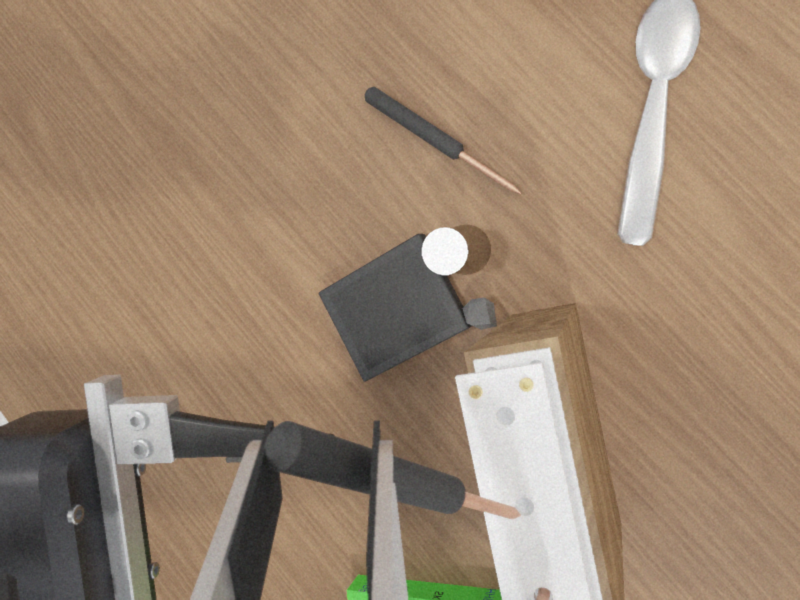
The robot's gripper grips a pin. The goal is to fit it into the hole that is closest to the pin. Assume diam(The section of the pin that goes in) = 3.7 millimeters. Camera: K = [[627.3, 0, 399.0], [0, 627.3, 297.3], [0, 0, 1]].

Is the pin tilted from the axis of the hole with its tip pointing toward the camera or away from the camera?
Away
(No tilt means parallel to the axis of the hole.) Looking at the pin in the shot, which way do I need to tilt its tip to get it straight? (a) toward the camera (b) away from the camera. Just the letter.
a
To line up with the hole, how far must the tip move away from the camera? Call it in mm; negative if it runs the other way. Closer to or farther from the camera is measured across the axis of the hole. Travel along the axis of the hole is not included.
-2.0
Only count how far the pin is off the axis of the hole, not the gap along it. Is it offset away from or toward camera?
Away
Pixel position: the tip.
(520, 515)
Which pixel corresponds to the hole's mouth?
(524, 506)
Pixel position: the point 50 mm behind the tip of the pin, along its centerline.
(429, 488)
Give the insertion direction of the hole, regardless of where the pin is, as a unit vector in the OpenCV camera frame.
[0.32, -0.09, 0.94]
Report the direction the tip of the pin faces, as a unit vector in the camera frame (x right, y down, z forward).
[0.58, 0.38, 0.72]
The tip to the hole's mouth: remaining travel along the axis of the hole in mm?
2.6 mm
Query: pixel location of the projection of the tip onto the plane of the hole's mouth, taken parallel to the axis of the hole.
(521, 511)
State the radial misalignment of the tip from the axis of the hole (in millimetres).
2.1 mm
